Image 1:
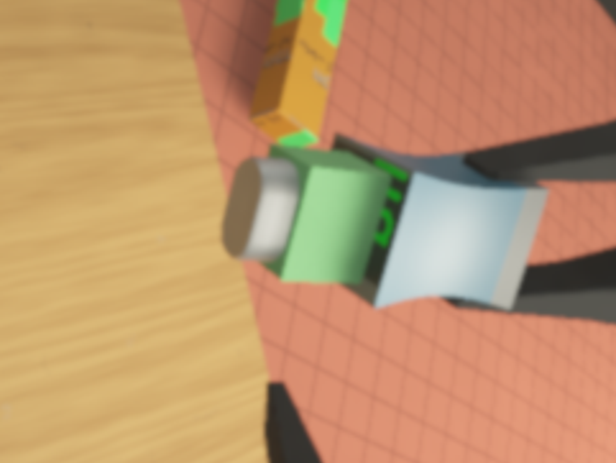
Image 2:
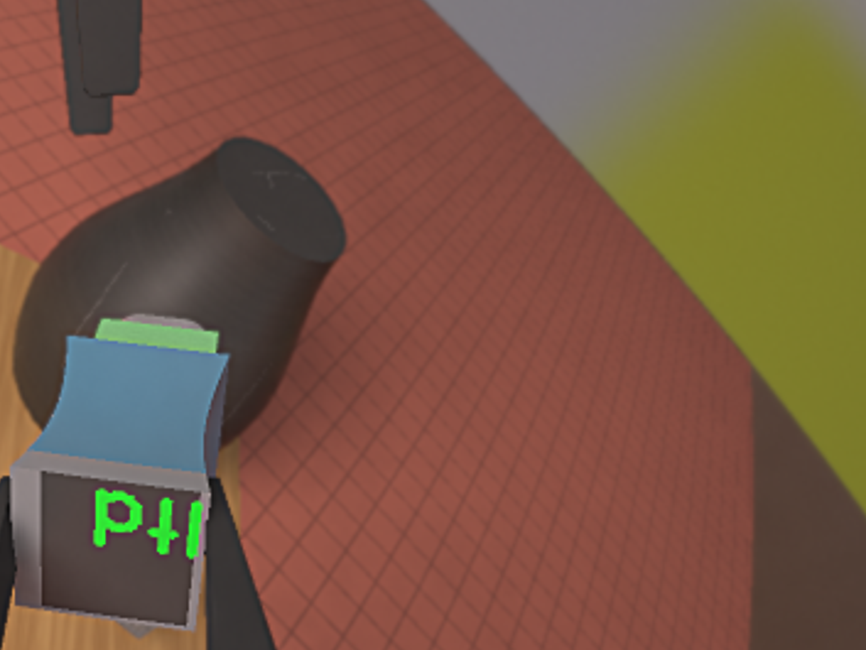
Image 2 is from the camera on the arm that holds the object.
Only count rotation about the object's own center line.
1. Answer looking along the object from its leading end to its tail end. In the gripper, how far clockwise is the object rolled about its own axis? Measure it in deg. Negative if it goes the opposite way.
-5
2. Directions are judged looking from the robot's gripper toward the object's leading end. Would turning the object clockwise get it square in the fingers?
No
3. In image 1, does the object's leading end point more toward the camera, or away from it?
Toward
